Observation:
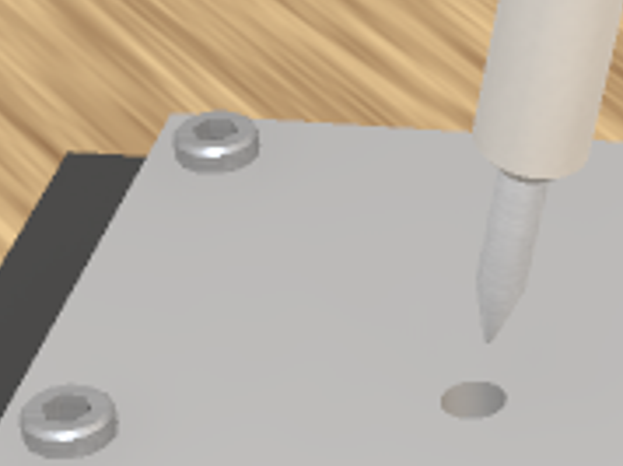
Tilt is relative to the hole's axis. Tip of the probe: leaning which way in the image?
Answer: Left
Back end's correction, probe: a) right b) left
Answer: b
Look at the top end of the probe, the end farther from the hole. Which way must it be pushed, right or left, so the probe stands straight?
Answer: Left
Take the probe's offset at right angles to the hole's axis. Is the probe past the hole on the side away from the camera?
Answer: Yes
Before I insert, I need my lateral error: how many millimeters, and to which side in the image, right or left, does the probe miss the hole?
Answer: 1.4 mm, right
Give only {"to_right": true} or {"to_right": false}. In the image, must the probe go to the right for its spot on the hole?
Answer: {"to_right": false}
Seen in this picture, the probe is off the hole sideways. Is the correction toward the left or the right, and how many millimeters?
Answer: Toward the left, 1.4 mm
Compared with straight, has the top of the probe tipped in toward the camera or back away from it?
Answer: It has tipped 7.0 degrees in toward the camera.
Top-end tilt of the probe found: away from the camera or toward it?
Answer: The top end is tilted 7.0° toward the camera.
